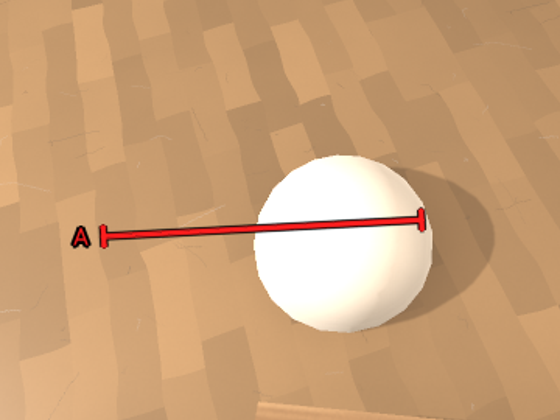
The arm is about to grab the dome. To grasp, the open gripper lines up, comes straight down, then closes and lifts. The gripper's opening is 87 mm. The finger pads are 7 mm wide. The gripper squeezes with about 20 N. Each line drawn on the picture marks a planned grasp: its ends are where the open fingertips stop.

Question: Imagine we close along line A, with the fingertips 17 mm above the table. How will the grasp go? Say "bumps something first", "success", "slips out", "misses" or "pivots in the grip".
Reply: slips out
